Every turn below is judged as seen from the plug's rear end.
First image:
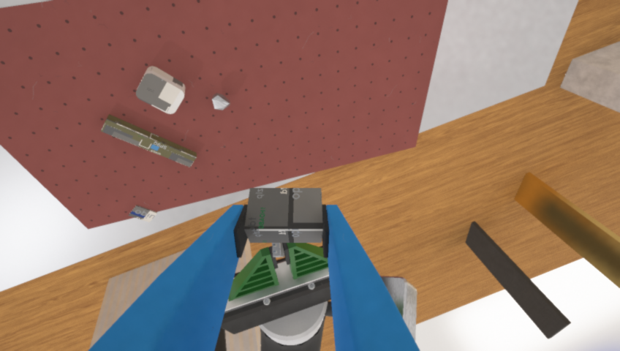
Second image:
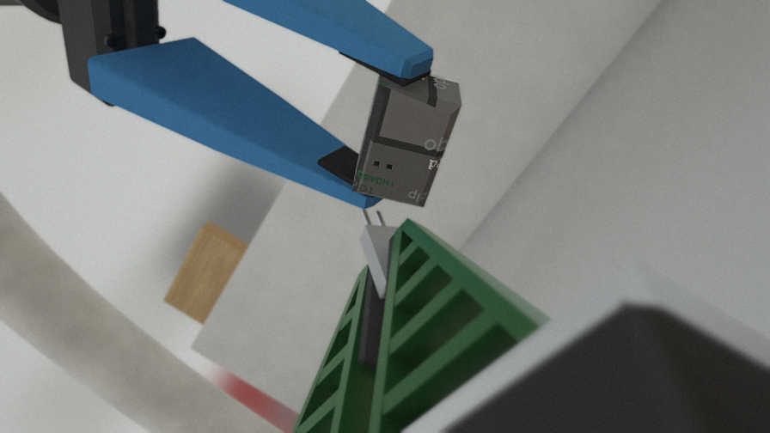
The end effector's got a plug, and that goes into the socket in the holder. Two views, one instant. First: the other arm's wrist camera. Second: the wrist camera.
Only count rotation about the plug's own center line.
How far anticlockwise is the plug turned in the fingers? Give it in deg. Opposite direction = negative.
+13
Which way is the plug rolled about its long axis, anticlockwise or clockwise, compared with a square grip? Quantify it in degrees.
Anticlockwise, 13 degrees
